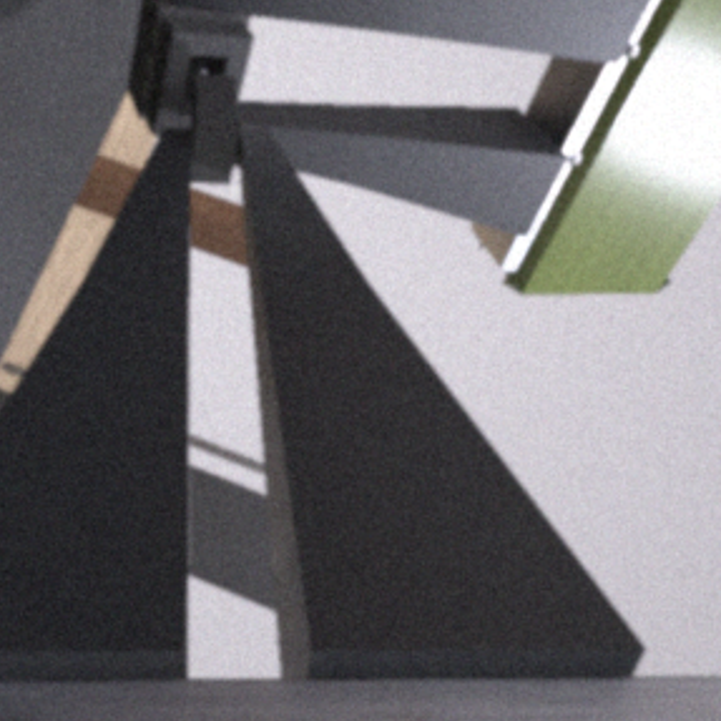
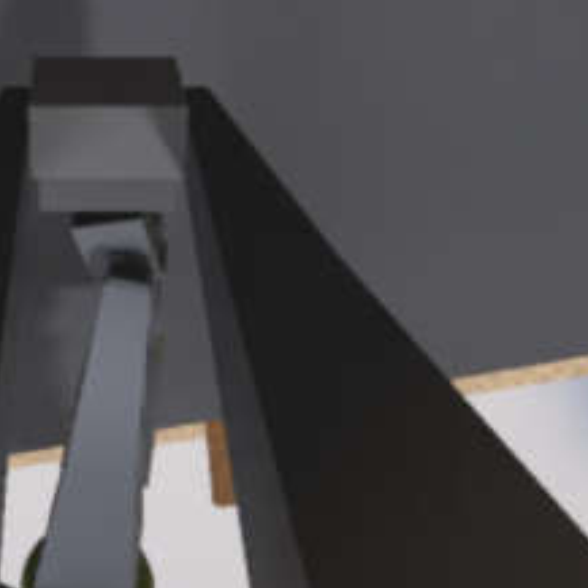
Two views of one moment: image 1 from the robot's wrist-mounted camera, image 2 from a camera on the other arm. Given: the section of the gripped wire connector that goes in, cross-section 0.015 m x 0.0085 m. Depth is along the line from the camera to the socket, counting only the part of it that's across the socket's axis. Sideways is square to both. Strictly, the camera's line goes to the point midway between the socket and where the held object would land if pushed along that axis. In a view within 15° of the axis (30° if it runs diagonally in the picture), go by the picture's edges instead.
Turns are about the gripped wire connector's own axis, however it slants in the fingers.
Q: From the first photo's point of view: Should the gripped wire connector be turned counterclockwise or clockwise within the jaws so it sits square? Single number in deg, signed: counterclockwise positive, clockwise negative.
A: 5
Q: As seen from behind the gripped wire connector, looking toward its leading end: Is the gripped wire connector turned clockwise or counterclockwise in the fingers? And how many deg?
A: clockwise, 5 deg
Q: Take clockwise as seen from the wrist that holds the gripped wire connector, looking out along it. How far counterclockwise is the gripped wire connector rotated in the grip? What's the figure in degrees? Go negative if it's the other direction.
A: -5
